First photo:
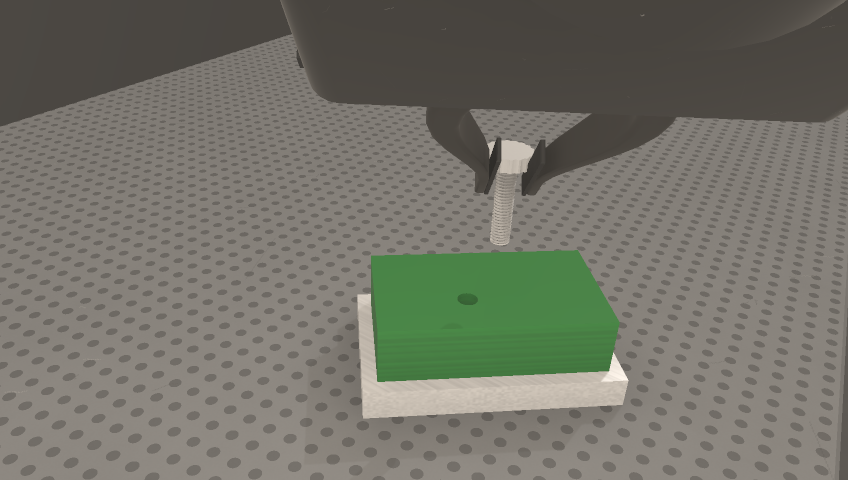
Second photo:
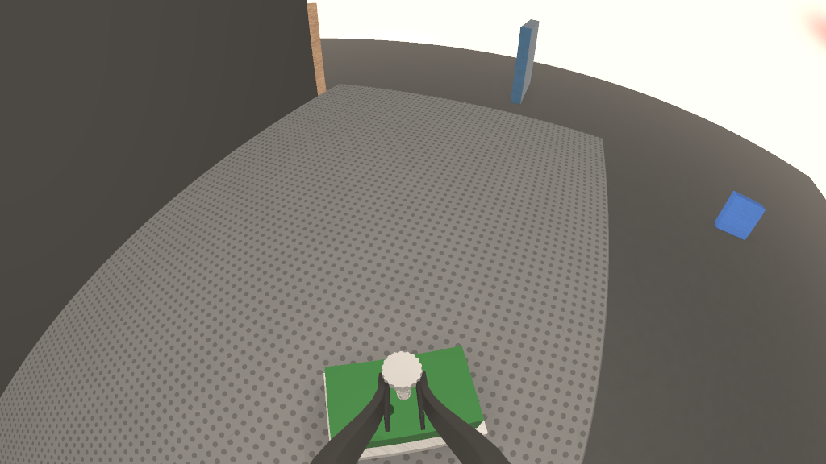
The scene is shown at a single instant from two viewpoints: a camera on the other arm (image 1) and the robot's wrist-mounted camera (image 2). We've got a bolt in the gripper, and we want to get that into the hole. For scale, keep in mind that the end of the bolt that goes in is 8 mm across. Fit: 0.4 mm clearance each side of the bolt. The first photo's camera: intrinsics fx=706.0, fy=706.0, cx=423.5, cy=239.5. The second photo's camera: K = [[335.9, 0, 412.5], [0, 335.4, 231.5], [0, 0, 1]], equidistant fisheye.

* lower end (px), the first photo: [499, 240]
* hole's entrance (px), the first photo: [467, 299]
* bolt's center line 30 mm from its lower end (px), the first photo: [506, 172]
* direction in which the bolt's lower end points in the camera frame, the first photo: [-0.04, 0.86, 0.50]
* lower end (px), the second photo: [403, 393]
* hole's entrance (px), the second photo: [387, 409]
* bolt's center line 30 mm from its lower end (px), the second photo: [402, 375]
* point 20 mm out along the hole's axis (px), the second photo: [385, 401]
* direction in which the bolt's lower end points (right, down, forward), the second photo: [0.00, 0.71, 0.70]
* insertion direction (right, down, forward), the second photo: [0.00, 0.71, 0.70]
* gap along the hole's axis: 27.7 mm
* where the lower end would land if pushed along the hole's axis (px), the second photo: [404, 406]
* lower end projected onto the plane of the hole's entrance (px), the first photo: [493, 297]
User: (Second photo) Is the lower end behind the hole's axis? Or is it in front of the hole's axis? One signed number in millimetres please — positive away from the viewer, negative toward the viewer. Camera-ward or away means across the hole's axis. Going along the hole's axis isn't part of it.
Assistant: 0.6
